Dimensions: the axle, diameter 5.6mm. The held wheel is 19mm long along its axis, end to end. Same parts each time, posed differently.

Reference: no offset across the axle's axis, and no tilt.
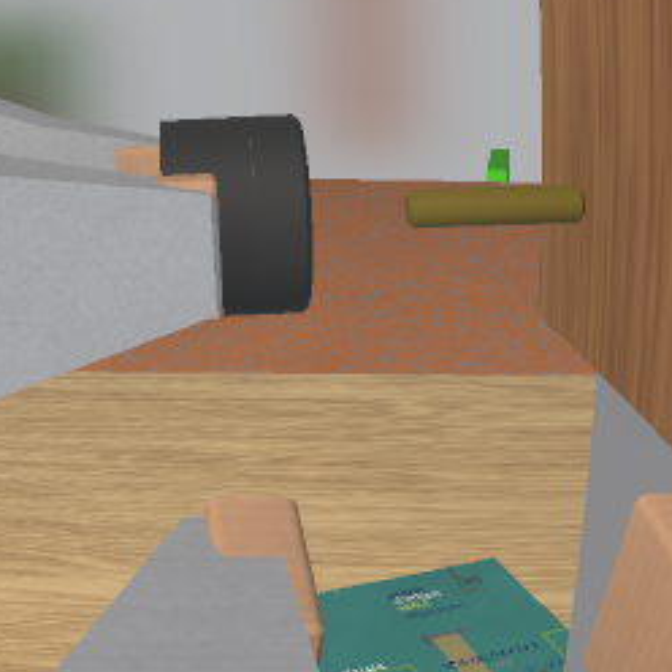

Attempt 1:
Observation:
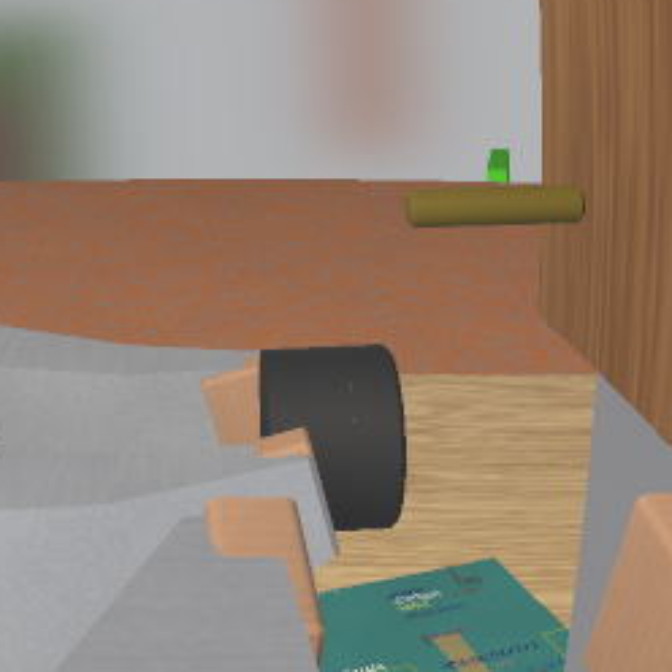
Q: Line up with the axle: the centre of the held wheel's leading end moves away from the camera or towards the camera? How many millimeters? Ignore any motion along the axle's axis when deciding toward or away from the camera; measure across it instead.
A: 11.5 mm towards
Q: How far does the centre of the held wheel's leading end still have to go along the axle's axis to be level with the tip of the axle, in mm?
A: 2.2 mm

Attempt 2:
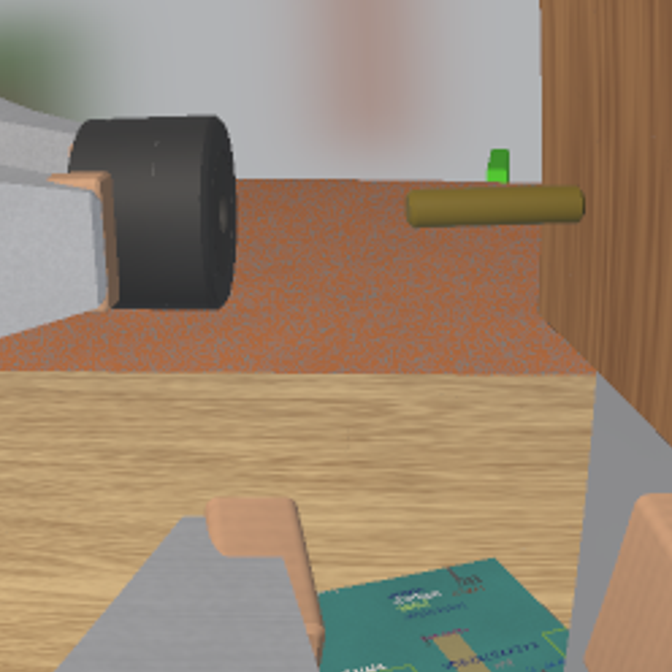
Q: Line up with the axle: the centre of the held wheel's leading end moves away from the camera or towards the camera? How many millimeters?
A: 2.9 mm towards
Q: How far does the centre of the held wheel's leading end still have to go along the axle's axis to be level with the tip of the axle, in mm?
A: 26.1 mm

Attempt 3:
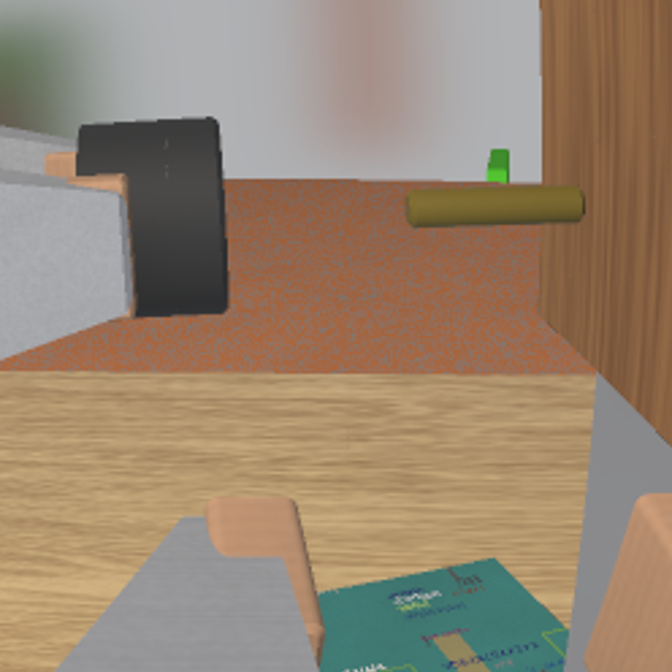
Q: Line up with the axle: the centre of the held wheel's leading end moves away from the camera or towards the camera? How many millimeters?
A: 1.1 mm towards
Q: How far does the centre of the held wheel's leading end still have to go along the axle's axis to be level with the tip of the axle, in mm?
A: 26.1 mm

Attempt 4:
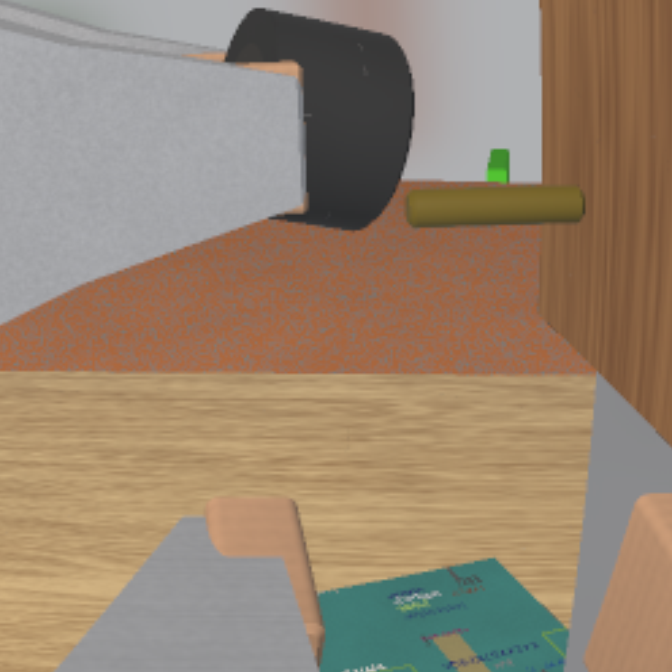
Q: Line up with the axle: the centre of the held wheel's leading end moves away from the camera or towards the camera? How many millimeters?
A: 1.6 mm away
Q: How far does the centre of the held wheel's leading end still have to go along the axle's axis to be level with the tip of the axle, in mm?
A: 5.0 mm

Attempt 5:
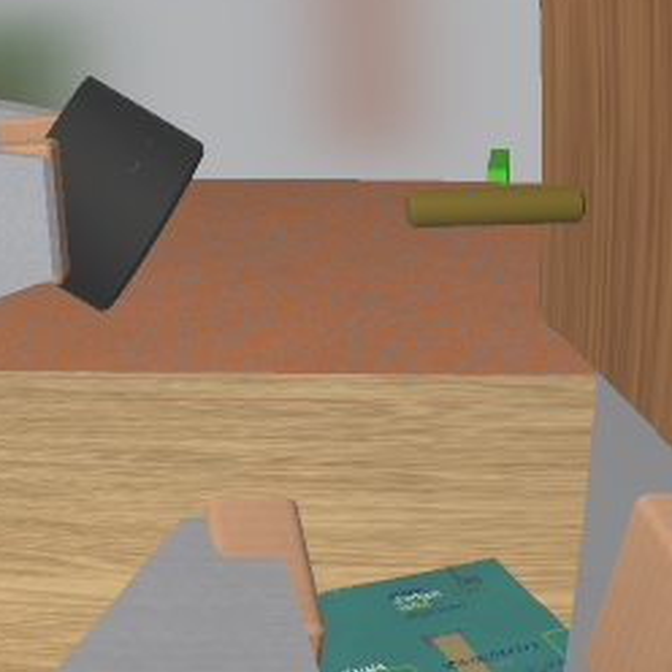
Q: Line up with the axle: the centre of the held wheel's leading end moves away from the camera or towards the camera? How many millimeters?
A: 1.1 mm towards
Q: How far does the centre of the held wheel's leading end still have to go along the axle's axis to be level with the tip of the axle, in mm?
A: 35.9 mm

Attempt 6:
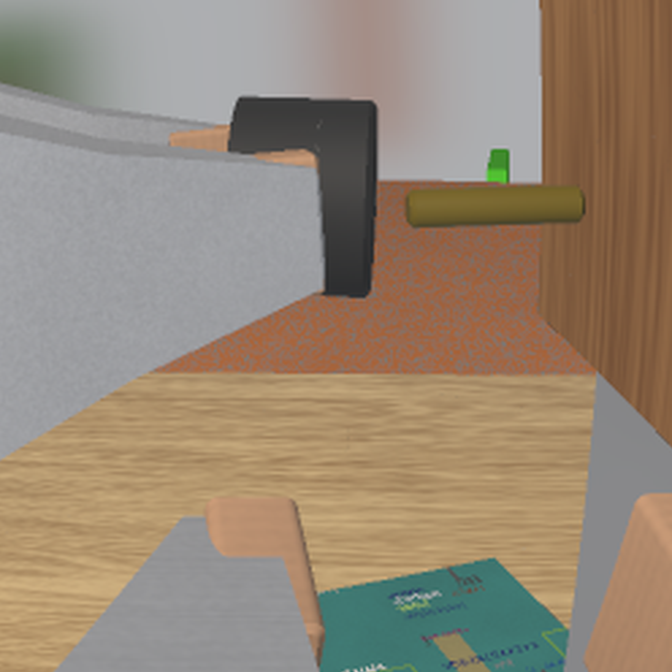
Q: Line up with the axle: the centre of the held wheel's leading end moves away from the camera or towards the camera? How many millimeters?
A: 0.4 mm away
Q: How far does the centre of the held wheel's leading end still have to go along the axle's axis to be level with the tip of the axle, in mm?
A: 4.8 mm

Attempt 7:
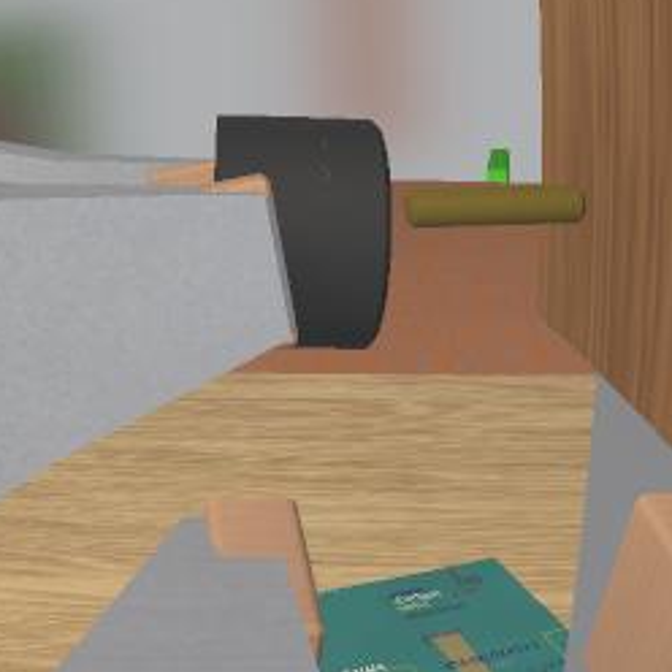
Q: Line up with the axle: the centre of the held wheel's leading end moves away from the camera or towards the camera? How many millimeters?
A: 21.4 mm away
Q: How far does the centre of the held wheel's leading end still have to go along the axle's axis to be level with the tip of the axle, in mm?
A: 8.5 mm
